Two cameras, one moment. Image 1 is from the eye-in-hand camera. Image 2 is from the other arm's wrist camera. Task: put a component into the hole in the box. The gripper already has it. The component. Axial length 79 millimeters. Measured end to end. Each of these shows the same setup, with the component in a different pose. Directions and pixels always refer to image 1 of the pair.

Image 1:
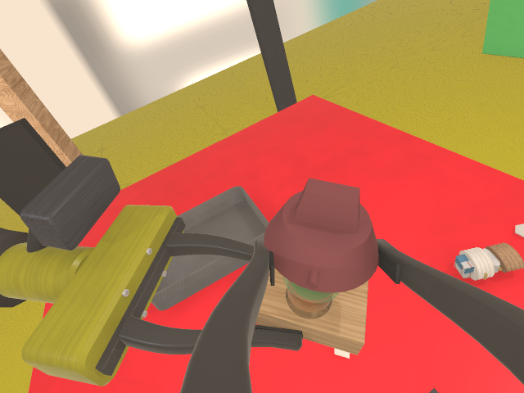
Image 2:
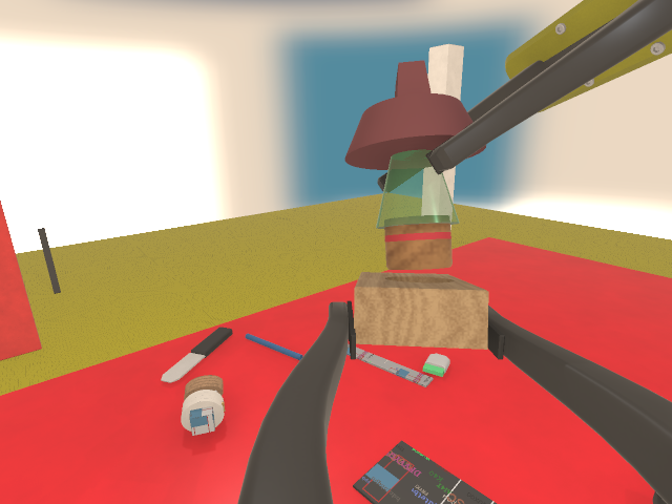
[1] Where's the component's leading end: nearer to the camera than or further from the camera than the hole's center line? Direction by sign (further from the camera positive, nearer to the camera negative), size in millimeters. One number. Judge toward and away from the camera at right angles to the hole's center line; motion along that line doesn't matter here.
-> 0

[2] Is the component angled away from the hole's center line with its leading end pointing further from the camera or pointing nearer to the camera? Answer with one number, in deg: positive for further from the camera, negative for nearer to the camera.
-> -4

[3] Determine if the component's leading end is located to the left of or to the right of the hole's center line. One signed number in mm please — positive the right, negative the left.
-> 0
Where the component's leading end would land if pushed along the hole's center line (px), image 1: (308, 295)
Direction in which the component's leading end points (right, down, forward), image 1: [-0.02, 0.75, 0.66]

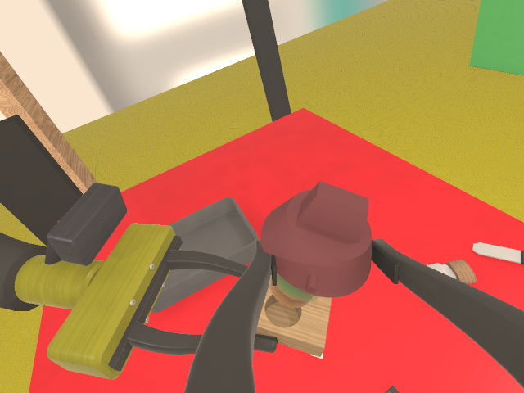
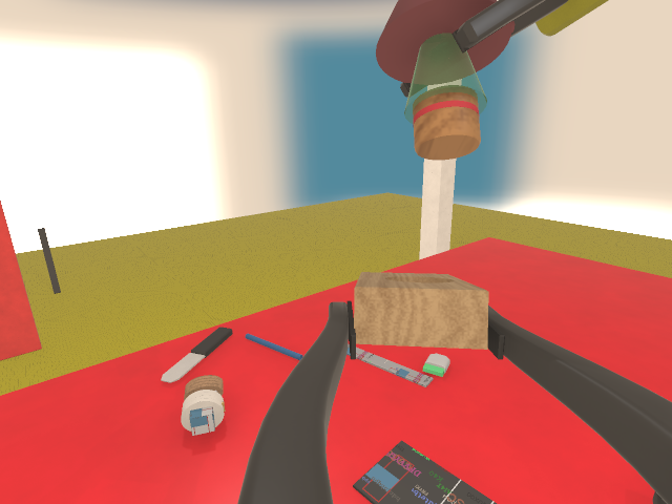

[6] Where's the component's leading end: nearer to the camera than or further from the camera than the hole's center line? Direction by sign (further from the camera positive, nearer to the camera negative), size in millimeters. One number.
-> -11

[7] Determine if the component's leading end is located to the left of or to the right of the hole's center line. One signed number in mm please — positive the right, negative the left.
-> 2
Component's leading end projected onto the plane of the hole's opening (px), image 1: (283, 324)
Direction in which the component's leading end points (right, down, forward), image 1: [-0.21, 0.69, 0.70]

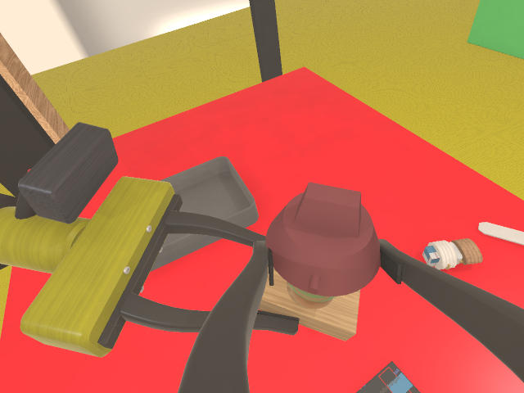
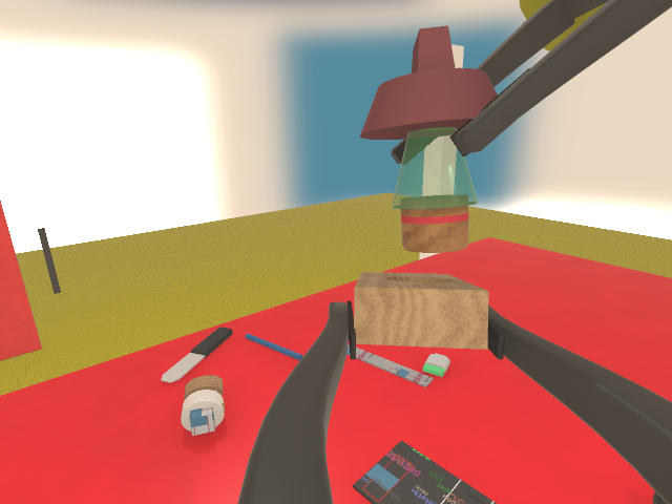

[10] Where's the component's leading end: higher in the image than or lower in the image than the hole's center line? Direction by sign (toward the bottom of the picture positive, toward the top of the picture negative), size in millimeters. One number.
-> 6

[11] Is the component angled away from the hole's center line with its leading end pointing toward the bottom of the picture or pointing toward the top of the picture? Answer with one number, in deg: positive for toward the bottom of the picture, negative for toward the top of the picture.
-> 7

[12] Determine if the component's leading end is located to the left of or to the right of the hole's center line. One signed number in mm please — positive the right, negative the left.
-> -1
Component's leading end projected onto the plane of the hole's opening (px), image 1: (306, 296)
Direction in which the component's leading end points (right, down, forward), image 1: [0.01, 0.71, 0.70]

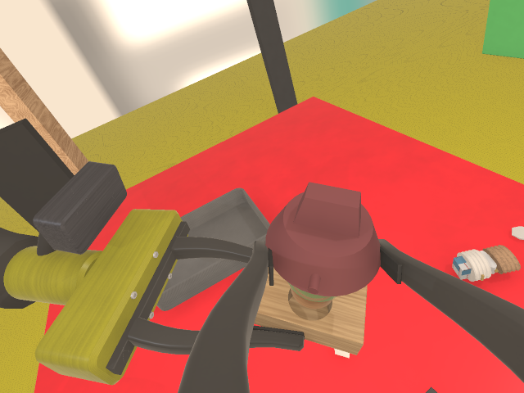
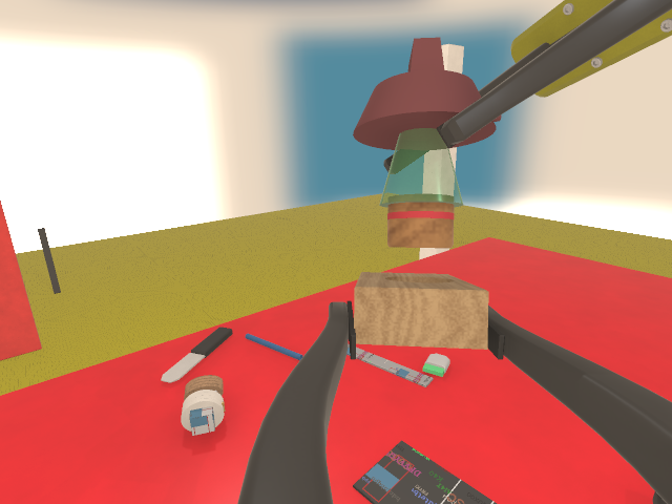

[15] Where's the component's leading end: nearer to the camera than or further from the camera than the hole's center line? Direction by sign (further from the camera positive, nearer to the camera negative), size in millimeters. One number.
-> 0

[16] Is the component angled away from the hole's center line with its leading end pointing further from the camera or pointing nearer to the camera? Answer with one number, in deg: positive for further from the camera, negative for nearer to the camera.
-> 0

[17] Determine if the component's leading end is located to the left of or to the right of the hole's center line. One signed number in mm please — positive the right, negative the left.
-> 0
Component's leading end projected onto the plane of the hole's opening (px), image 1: (310, 298)
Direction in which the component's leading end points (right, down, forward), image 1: [0.01, 0.71, 0.70]

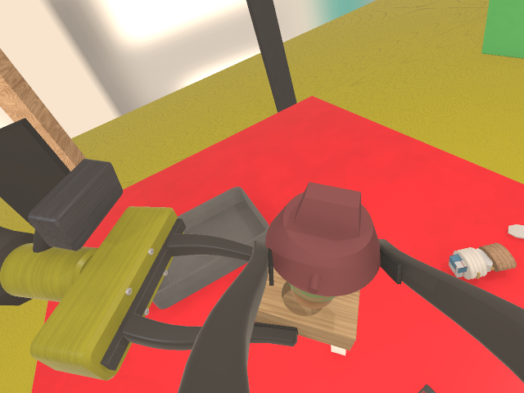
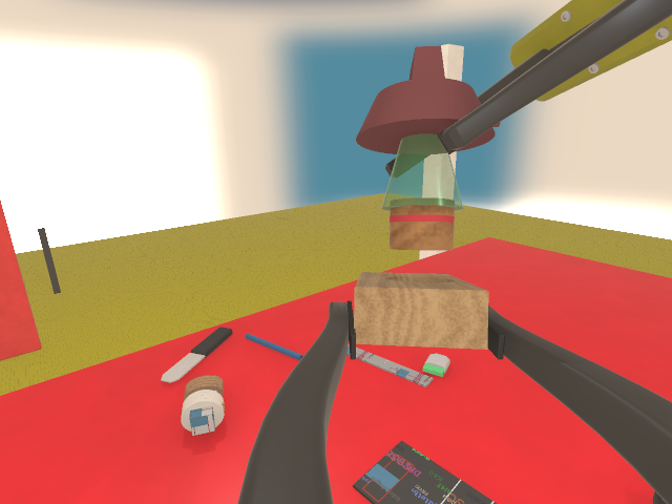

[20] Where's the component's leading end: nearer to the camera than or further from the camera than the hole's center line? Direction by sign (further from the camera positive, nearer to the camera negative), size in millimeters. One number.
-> -1

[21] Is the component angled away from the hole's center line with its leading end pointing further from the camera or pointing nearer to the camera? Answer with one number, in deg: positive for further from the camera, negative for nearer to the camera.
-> 0

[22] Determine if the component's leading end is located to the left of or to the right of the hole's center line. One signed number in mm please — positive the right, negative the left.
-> 4
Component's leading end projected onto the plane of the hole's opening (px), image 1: (310, 297)
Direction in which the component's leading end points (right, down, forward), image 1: [0.01, 0.71, 0.70]

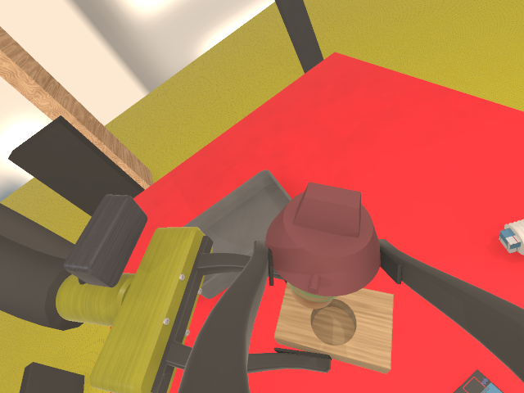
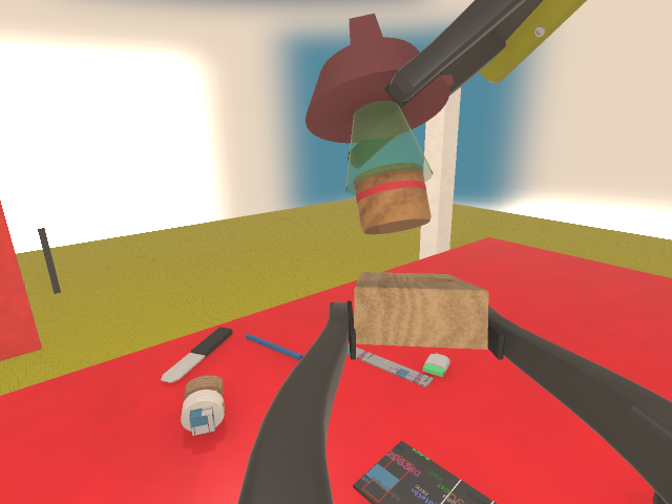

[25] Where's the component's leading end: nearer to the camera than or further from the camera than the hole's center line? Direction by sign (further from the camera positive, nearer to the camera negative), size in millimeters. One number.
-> 13

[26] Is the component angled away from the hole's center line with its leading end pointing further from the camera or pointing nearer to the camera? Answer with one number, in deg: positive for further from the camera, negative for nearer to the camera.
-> -8

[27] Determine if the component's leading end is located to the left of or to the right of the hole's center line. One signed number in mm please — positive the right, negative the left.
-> -11
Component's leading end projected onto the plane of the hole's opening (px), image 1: (313, 299)
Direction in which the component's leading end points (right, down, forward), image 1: [0.01, 0.71, 0.70]
